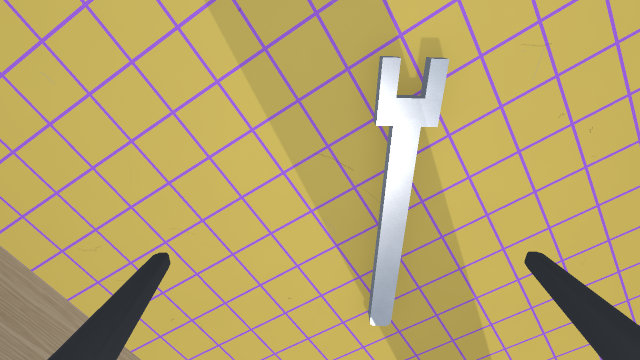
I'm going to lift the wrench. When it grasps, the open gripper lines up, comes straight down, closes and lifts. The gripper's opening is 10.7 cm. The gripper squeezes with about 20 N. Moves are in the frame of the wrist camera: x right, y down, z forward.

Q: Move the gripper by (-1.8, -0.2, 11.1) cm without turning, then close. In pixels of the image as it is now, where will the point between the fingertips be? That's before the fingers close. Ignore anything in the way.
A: (305, 213)

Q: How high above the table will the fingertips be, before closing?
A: 0.2 cm

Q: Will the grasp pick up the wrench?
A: No.
